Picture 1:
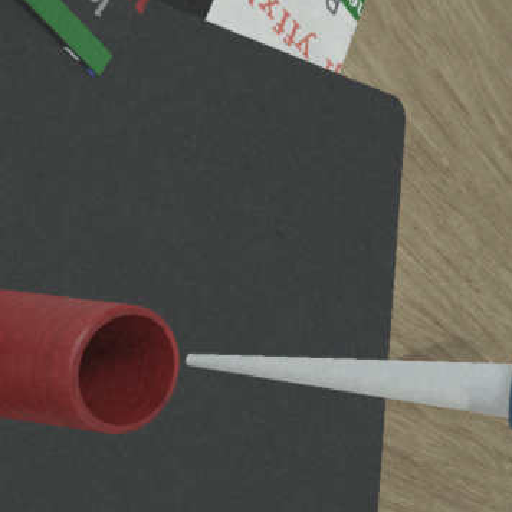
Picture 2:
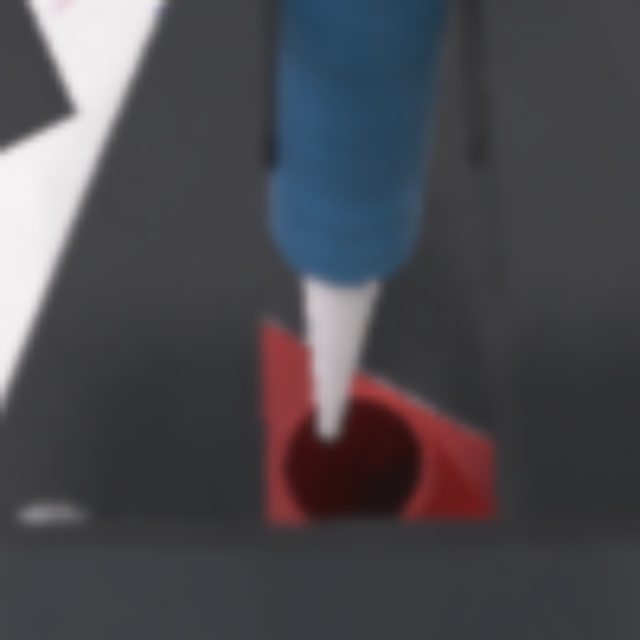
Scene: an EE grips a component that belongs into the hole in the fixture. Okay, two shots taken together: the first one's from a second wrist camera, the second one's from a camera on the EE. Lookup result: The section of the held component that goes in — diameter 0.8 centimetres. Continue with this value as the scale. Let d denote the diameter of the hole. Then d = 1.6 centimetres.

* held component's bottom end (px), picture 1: (189, 359)
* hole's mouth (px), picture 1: (129, 370)
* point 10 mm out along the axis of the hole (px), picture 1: (189, 378)
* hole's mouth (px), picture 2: (352, 464)
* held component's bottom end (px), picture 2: (328, 430)
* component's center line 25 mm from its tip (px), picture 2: (337, 330)
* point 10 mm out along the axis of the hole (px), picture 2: (336, 449)
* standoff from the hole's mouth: 8.7 mm
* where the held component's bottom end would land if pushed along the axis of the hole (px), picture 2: (343, 444)
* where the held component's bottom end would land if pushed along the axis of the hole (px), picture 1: (136, 352)
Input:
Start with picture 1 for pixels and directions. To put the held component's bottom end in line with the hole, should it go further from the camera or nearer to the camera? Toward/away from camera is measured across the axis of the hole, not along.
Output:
nearer
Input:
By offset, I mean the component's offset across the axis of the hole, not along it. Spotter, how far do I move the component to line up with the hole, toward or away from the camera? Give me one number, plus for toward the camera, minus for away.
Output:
+0.6 mm
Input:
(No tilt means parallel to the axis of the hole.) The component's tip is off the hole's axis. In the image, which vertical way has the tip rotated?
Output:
Down
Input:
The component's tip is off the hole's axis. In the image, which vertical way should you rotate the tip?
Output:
Up
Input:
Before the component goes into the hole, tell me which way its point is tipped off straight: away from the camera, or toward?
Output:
Toward
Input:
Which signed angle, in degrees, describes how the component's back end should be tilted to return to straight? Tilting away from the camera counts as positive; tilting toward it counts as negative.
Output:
-17.3°
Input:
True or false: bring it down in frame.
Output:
True
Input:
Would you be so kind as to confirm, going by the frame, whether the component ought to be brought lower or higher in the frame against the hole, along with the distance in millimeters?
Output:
Lower, 2.6 mm
